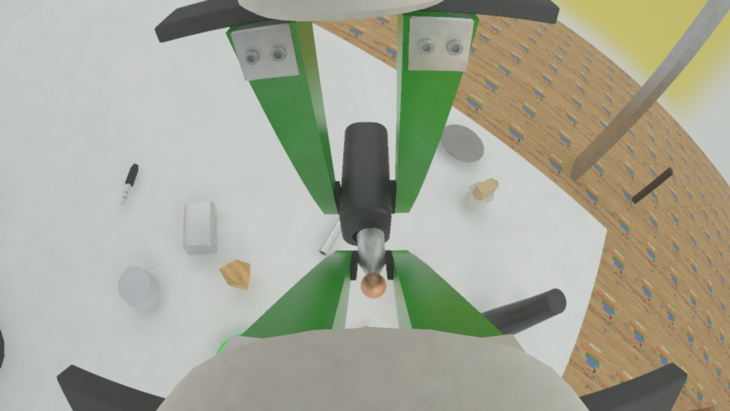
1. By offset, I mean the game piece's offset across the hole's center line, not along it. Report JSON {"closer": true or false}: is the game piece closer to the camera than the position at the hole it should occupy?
{"closer": true}

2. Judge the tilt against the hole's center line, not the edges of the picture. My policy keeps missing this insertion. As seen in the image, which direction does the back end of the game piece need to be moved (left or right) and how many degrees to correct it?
Left, 3 degrees

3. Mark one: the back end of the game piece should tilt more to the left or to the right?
left

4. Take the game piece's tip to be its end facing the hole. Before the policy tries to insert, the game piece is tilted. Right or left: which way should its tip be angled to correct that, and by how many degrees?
Right, 3 degrees

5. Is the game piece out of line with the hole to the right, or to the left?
right

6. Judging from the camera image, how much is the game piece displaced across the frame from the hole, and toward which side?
2 mm toward the right

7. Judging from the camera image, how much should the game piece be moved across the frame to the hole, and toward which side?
2 mm toward the left
